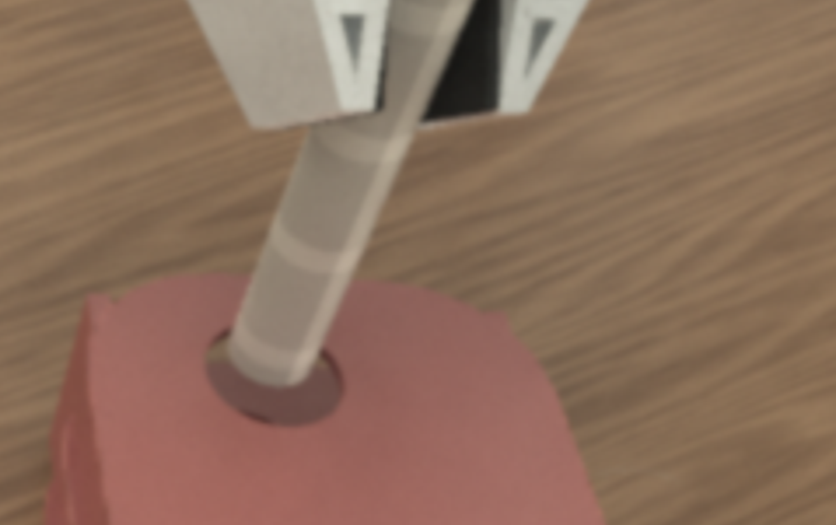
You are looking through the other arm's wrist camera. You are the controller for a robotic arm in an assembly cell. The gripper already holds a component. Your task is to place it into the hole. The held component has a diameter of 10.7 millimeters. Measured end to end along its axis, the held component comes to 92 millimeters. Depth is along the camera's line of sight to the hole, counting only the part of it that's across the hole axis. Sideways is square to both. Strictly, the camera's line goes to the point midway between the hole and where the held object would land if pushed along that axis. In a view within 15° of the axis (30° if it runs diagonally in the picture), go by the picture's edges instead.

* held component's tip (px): (270, 354)
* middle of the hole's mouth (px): (274, 373)
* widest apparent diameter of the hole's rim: 144 px
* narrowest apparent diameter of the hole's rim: 98 px
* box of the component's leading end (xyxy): [228, 324, 311, 386]
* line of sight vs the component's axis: 47.6°
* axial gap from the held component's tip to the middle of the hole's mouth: 1.2 mm
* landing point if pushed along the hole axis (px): (267, 361)

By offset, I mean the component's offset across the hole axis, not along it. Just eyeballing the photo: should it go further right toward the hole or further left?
It should go further right.

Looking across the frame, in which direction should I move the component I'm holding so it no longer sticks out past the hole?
To the right.

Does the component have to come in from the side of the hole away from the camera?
Yes

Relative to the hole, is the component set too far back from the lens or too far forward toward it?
Too far back from the lens, 1.6 mm.
